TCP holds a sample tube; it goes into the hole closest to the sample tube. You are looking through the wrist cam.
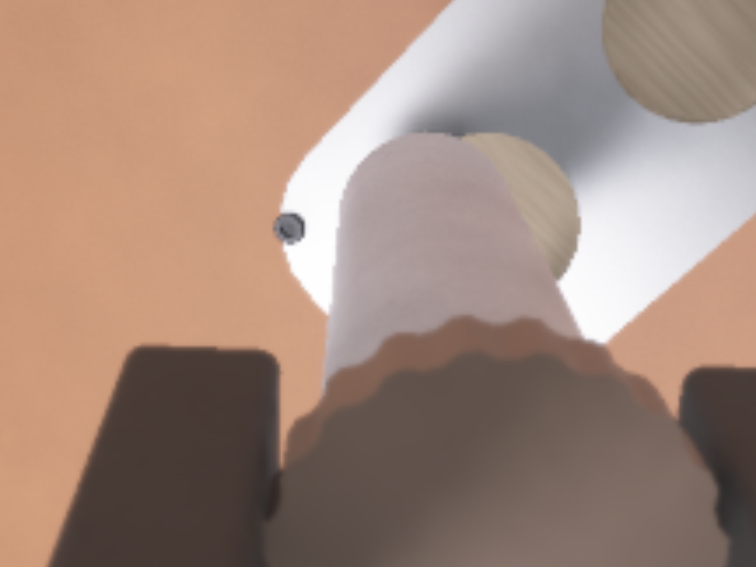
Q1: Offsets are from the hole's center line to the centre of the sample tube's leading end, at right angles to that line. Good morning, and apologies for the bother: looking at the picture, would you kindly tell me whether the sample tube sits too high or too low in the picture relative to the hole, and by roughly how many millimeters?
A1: Too high, by 1 mm
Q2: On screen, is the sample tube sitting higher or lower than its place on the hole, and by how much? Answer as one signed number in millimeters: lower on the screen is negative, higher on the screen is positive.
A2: +1 mm
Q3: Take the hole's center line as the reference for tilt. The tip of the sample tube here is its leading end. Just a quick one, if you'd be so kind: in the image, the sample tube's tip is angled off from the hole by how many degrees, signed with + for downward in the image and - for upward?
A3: +4°
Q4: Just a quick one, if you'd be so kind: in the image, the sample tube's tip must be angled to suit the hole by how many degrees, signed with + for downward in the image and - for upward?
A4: -4°
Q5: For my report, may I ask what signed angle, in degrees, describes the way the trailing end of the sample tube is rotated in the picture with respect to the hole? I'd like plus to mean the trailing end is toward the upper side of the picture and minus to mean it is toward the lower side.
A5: +4°
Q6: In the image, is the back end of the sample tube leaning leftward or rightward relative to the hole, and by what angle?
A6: Rightward, 16°
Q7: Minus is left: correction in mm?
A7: 8 mm
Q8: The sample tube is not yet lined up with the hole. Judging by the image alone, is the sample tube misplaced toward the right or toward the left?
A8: Toward the left
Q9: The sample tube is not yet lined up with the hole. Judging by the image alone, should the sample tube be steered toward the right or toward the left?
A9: Toward the right
